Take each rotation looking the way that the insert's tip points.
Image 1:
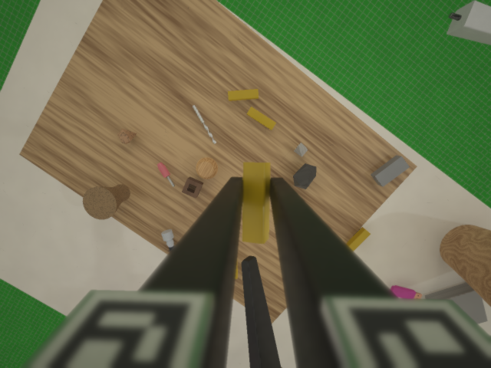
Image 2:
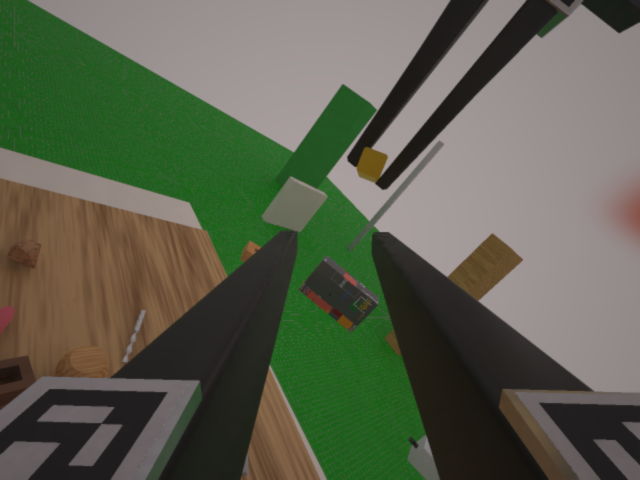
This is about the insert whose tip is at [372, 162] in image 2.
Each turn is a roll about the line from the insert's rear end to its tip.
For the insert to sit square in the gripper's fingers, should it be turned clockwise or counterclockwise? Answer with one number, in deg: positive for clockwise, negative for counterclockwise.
-18
